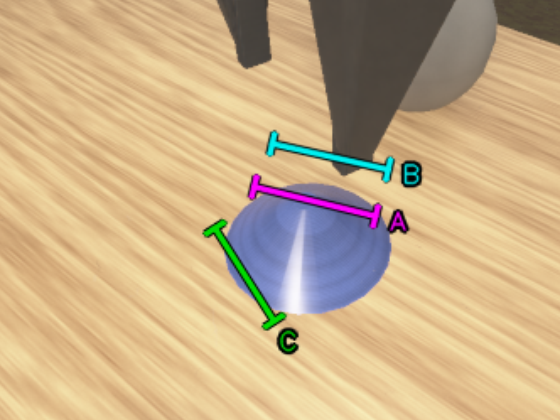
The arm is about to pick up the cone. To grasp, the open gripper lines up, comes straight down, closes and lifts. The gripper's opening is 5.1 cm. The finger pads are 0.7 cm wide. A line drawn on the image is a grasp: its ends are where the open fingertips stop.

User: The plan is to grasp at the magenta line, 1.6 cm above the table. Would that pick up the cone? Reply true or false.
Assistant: false
